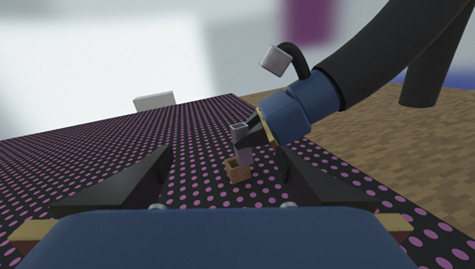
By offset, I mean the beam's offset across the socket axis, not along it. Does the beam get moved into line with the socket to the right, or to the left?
left
